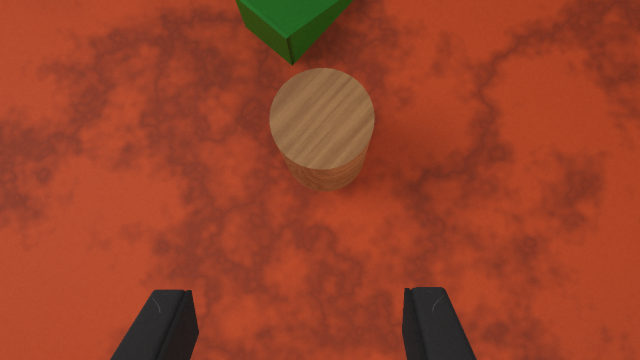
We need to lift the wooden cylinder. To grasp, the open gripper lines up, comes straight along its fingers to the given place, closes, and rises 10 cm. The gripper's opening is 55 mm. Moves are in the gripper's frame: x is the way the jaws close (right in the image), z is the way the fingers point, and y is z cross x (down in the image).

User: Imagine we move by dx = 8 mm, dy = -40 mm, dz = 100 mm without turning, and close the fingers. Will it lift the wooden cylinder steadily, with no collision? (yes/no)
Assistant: no

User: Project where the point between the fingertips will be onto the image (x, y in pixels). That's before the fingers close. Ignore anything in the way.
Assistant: (328, 71)

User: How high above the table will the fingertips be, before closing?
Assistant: 70 mm
